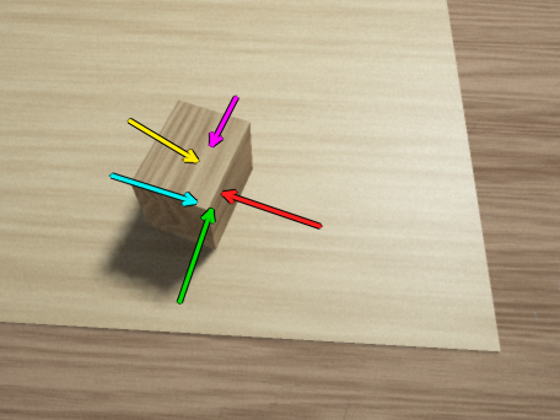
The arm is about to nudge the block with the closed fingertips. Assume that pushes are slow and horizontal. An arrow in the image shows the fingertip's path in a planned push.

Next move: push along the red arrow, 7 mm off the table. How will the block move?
It slides along with almost no turn.
